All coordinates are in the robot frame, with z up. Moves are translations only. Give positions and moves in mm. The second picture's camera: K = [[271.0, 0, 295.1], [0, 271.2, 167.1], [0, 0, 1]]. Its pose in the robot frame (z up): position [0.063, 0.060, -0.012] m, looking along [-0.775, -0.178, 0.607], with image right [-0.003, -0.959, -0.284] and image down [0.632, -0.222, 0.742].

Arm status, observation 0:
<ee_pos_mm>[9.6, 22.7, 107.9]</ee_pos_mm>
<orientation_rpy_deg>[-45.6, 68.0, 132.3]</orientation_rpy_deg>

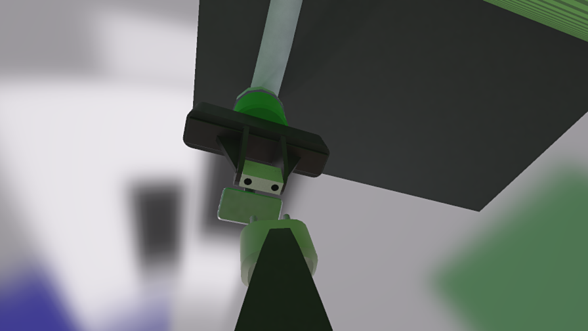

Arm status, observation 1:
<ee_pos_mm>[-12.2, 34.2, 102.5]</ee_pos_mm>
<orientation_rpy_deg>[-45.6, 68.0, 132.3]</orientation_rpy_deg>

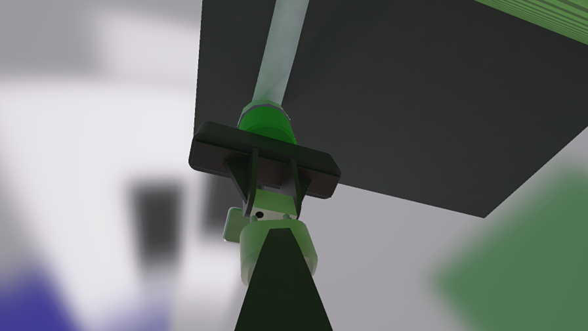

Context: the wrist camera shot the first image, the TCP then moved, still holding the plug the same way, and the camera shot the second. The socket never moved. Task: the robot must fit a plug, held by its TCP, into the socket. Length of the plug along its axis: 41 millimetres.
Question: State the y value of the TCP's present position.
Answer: 34.2 mm
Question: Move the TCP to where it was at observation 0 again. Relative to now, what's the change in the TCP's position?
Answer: [21.8, -11.5, 5.4]
